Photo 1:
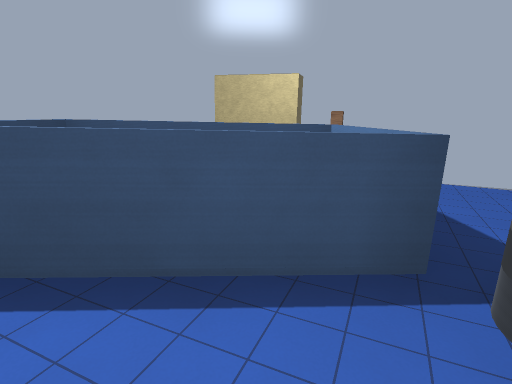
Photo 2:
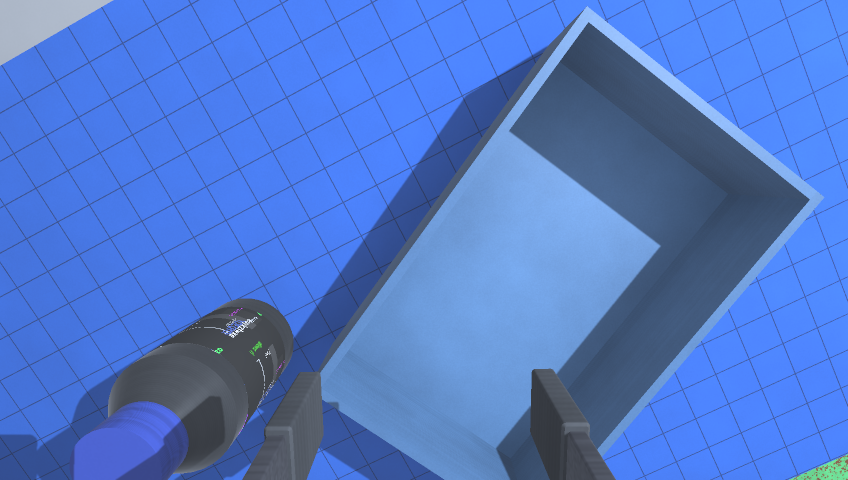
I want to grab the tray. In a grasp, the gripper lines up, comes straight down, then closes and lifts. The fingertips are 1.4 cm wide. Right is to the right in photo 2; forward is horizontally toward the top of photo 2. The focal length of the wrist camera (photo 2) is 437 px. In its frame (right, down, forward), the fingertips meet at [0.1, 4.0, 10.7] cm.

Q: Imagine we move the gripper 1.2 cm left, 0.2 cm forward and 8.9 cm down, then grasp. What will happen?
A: It's held firmly, and lifts cleanly.

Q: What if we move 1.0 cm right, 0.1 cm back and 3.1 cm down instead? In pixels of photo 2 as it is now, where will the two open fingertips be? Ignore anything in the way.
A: [377, 355] and [538, 353]

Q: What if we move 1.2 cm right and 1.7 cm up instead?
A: [361, 447] and [608, 444]
